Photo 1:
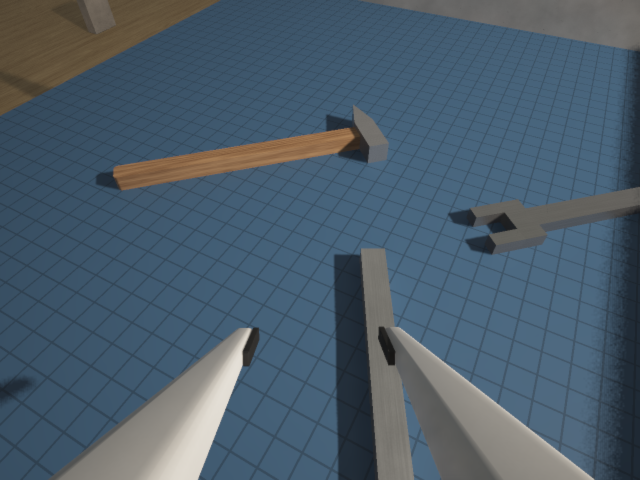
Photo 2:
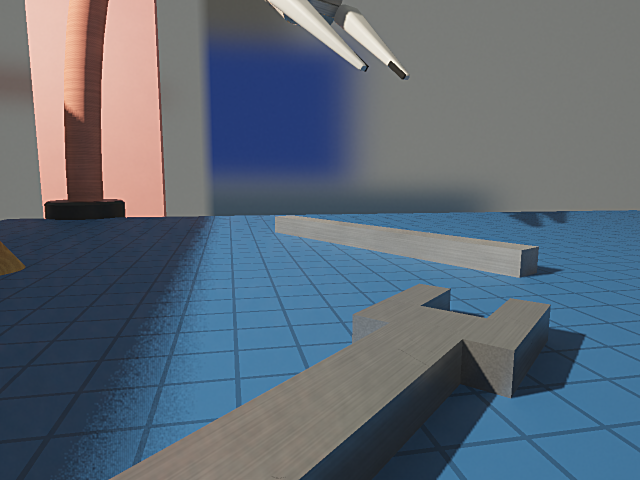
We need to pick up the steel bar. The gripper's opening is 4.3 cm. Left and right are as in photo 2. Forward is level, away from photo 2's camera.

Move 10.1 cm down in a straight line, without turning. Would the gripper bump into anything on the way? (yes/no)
no
